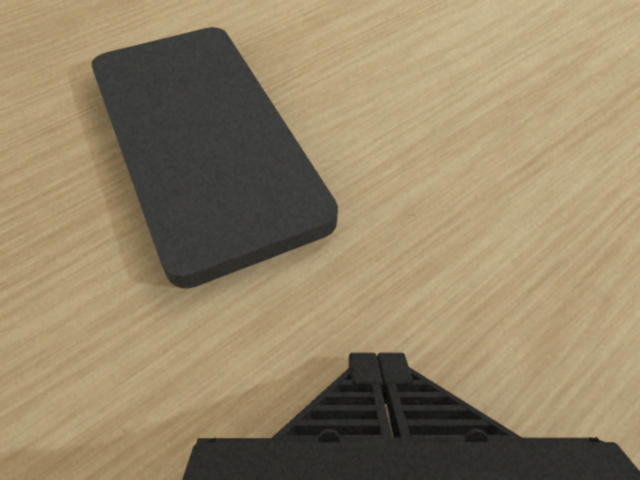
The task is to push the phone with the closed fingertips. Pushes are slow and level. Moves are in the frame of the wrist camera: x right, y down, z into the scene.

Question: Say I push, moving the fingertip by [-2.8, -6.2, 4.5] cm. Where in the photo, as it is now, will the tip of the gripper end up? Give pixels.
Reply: [296, 187]

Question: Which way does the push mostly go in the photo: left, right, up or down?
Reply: up

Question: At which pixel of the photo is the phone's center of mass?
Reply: [201, 133]

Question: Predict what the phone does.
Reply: It slides, and turns counterclockwise by about 5° (seen from above).

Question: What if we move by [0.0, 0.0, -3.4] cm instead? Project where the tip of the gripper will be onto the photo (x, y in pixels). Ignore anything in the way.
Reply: [391, 394]
